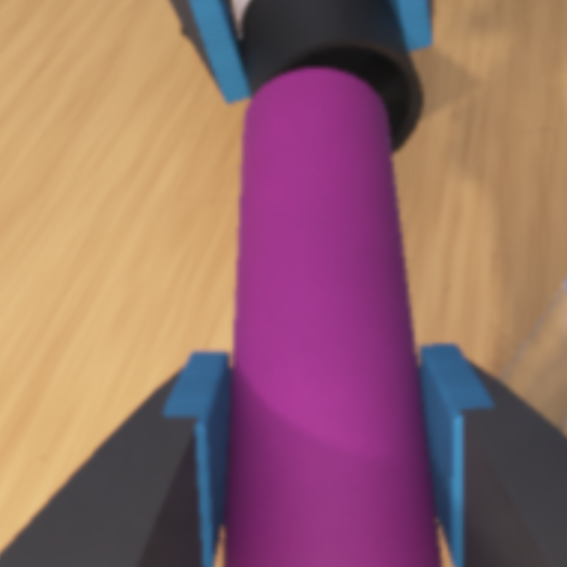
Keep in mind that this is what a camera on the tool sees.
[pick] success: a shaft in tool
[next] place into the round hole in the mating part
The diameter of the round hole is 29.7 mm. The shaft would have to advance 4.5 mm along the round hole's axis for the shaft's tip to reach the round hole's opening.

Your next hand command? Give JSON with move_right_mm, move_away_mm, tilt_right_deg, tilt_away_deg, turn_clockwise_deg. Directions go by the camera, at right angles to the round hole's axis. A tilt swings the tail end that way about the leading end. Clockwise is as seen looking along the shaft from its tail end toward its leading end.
{"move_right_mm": 5.4, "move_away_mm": 1.6, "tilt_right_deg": 8, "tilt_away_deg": 1, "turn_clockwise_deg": 0}
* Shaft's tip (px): [315, 129]
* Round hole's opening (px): [339, 114]
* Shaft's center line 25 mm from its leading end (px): [318, 219]
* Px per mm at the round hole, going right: 4.9
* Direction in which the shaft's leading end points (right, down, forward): [-0.02, -0.76, 0.65]
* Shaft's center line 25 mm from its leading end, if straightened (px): [337, 217]
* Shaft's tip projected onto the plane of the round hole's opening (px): [312, 115]
